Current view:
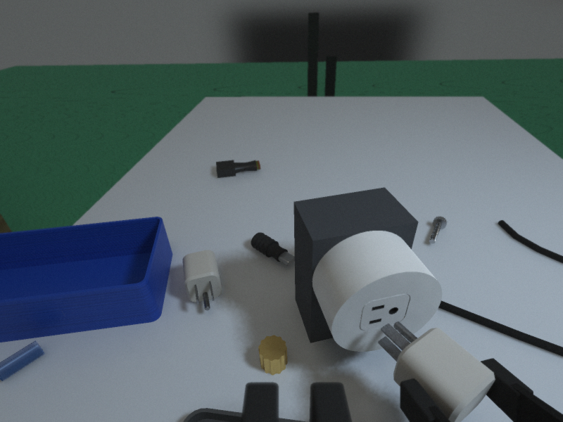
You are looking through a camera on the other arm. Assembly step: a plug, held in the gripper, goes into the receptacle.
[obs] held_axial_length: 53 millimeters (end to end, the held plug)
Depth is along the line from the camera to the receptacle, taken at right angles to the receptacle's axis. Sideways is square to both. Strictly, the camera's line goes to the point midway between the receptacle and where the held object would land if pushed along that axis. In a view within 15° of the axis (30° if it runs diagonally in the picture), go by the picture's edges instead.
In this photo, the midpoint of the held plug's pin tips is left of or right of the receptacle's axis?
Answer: left

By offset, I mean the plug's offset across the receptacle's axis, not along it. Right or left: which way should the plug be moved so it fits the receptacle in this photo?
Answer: right

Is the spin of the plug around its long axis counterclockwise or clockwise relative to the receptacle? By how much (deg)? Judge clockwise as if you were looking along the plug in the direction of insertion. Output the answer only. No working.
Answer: counterclockwise, 1 degree

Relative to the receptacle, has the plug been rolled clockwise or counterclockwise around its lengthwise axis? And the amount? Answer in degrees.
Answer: counterclockwise, 1 degree

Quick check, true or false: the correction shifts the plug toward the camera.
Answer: True

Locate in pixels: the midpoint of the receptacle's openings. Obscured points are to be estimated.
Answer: [384, 312]

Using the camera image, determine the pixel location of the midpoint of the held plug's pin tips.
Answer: [388, 328]

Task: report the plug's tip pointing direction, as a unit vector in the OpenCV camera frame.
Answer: [-0.54, -0.47, 0.70]

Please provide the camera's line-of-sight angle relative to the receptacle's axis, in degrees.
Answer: 59 degrees

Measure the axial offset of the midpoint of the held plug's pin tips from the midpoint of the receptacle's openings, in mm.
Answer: 6.3 mm

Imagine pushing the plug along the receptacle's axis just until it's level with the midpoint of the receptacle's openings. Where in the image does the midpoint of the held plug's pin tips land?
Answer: [383, 320]

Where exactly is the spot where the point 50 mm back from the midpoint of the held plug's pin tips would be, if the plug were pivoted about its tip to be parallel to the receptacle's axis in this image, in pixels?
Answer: [439, 415]
